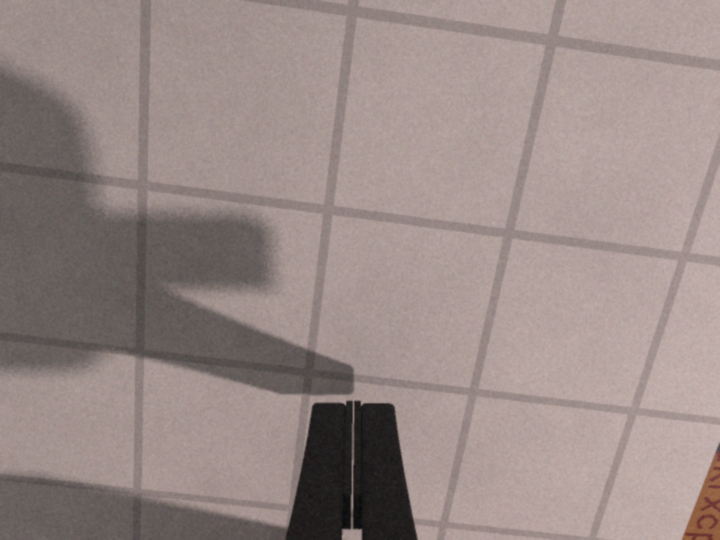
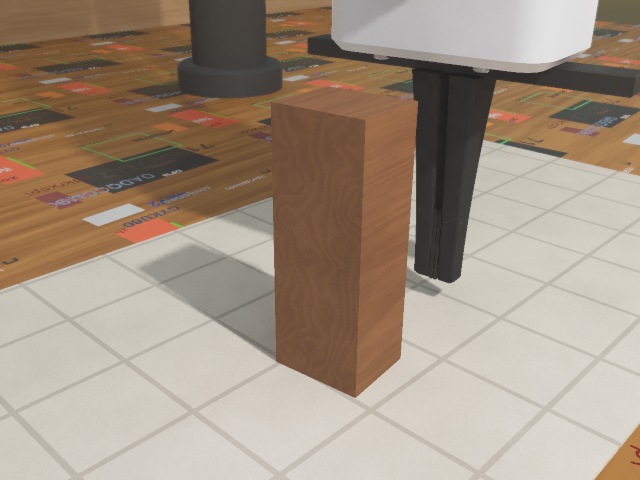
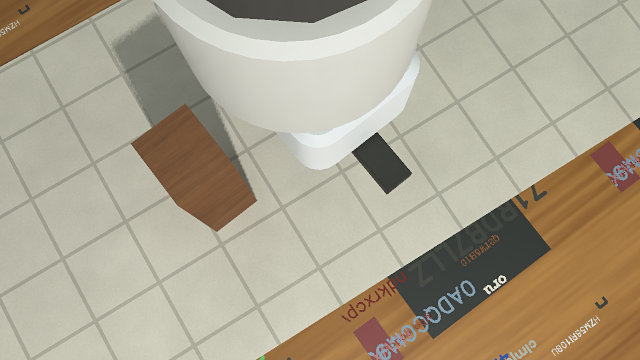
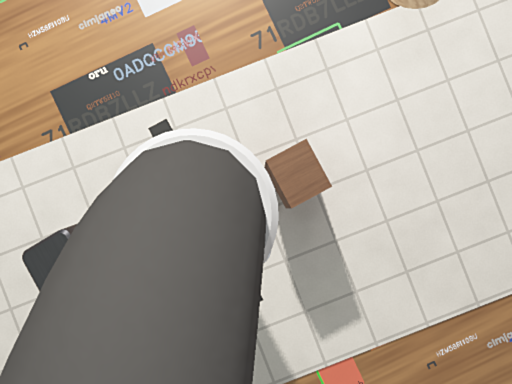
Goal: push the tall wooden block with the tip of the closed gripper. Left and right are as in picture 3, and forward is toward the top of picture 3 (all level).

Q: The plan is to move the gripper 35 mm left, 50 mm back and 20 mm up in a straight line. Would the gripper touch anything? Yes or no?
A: Yes
